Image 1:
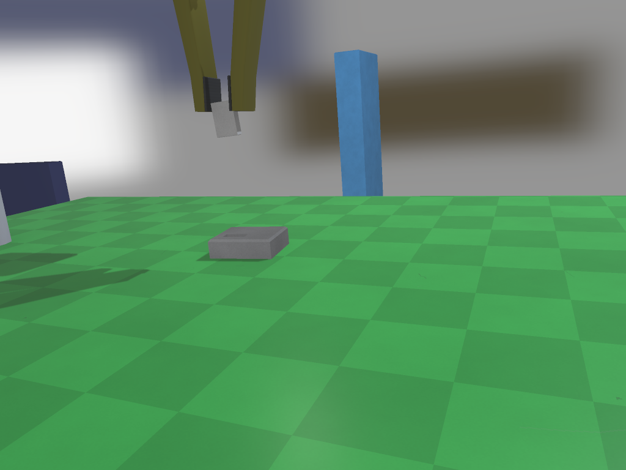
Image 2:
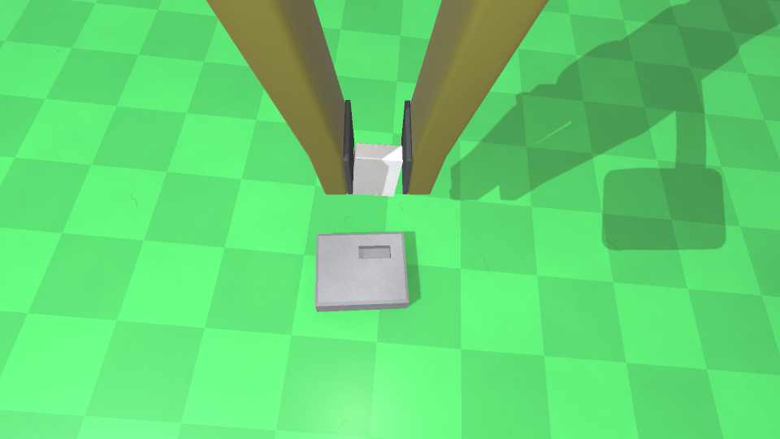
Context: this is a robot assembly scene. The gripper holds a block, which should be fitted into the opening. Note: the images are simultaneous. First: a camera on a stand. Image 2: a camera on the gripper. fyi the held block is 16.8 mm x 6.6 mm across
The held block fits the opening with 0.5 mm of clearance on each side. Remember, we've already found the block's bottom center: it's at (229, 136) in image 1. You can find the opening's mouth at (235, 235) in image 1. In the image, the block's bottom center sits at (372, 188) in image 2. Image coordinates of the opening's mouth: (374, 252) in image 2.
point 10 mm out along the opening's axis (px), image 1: (233, 222)
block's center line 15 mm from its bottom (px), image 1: (225, 115)
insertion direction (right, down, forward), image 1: [0.08, 0.97, 0.25]
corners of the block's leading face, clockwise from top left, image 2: (351, 180), (393, 182), (393, 196), (351, 194)
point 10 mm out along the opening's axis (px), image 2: (375, 245)
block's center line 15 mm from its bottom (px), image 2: (376, 167)
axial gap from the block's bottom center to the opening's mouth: 0.075 m
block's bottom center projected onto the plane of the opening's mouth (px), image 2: (367, 254)
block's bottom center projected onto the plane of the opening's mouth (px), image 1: (241, 235)
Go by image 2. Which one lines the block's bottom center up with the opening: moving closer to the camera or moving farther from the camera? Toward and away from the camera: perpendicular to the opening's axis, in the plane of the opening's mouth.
farther
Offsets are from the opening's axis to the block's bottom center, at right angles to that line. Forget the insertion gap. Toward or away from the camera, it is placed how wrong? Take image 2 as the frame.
Too much toward the camera
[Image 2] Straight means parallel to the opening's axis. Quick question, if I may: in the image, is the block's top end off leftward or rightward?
It is off 3° rightward.
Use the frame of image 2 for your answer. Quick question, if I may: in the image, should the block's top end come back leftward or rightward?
It should come back 3° leftward.
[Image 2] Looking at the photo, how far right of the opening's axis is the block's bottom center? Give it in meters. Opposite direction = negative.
-0.004
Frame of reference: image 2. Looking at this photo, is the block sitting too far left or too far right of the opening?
It's sitting too far left.
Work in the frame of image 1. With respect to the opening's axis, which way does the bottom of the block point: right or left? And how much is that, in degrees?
4 degrees right
